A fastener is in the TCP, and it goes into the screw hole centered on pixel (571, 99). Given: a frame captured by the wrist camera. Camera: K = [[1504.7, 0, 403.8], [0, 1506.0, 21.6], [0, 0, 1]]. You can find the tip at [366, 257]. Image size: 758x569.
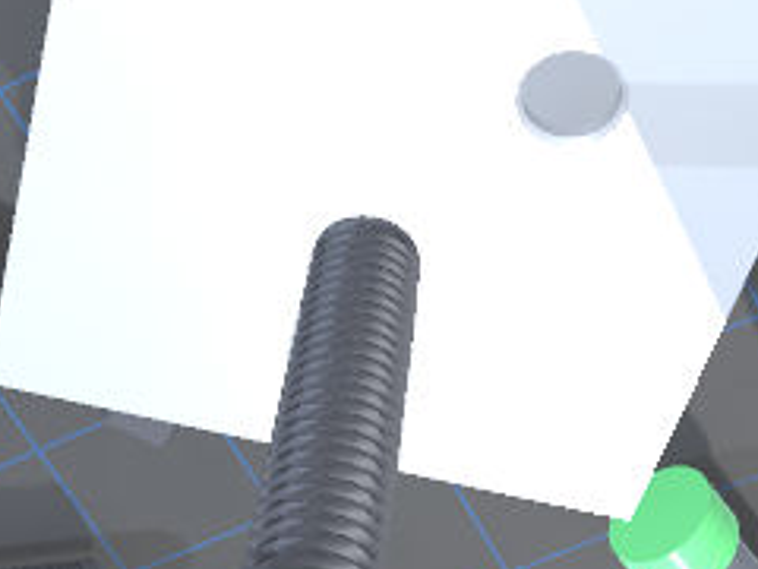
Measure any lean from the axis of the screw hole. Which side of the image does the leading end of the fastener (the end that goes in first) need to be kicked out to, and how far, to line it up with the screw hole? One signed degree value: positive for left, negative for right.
3°
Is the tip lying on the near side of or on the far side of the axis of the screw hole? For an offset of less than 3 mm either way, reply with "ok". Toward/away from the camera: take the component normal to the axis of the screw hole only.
ok
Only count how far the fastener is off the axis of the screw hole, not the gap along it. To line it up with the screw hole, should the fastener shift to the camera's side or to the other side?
the camera's side
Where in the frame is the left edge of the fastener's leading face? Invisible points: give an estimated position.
[313, 256]
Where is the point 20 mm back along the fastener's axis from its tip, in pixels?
[345, 387]
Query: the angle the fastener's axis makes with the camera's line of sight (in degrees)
39
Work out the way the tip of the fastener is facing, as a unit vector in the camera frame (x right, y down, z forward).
[0.08, -0.49, 0.87]
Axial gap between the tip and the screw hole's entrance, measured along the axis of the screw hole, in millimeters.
27.1 mm
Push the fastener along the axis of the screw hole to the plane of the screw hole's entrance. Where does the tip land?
[377, 119]
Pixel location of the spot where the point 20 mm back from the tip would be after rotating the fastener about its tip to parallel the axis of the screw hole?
[356, 388]
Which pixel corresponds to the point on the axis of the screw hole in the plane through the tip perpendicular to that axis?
[590, 236]
